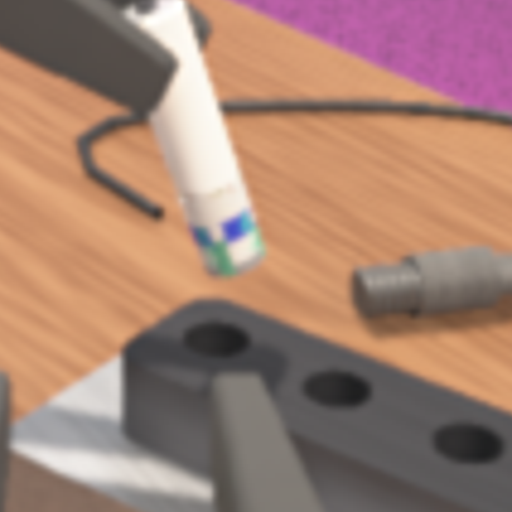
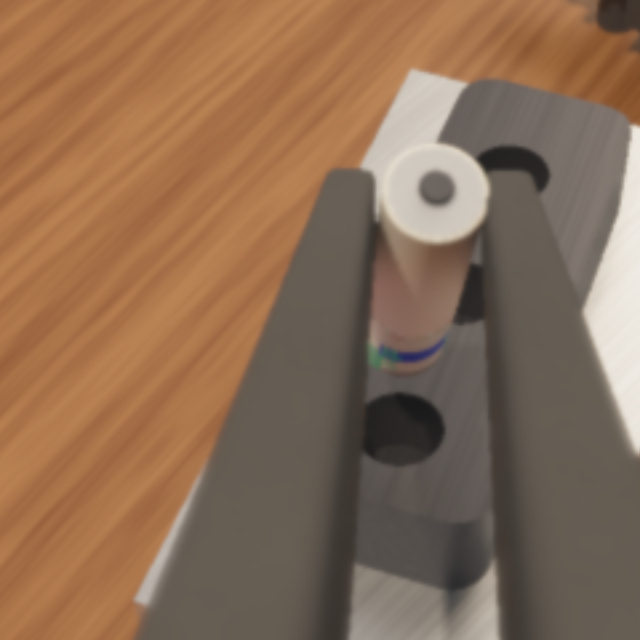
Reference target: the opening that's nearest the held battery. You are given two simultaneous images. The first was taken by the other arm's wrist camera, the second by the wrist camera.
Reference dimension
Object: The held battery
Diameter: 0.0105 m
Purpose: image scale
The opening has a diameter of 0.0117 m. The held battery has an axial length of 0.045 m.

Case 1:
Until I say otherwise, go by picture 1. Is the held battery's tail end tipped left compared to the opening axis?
Yes

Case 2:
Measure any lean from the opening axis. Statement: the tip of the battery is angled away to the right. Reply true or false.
true

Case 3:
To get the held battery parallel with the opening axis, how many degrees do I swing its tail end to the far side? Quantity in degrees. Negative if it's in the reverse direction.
-2

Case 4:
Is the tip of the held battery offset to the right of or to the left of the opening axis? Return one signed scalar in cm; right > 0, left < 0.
0.26

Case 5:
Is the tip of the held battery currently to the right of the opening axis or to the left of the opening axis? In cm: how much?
0.26 cm right

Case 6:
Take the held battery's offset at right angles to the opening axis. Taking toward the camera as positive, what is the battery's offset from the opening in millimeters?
0.8 mm

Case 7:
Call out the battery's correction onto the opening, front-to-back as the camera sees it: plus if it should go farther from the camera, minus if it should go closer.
+0.8 mm
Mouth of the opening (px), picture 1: (216, 339)
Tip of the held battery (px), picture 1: (235, 263)
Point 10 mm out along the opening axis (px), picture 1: (218, 287)
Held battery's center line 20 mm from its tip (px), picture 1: (197, 153)
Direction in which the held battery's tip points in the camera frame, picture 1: [0.31, 0.79, 0.53]
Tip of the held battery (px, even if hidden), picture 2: (402, 337)
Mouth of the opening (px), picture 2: (399, 428)
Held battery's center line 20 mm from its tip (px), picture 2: (415, 278)
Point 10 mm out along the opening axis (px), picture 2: (400, 381)
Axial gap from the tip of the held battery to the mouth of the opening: 1.52 cm
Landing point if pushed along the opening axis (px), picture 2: (400, 411)
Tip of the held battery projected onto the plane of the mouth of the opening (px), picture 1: (231, 342)

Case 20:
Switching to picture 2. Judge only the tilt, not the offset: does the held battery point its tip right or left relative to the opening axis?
Left

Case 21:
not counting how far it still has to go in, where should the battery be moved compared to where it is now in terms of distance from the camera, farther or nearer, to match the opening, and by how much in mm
nearer, 2.7 mm
